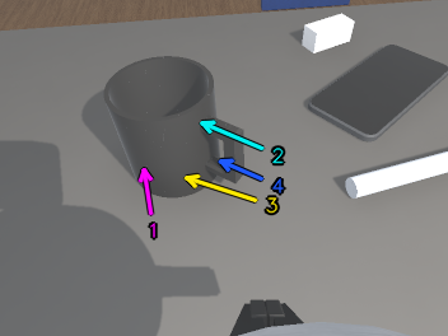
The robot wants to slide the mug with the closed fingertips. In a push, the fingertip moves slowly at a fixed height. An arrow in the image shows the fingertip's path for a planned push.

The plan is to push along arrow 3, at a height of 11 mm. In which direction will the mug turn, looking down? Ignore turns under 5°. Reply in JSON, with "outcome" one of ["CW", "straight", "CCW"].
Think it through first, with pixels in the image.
The push goes from [255, 200] to [186, 177].
In the image, it goes mostly left.
The center of mass is at [176, 137]. Projected to the push's height, it's at [181, 157].
The push's line passes below the center of mass.
Pushing left, below the center of mass, turns it clockwise.
Answer: {"outcome": "CW"}
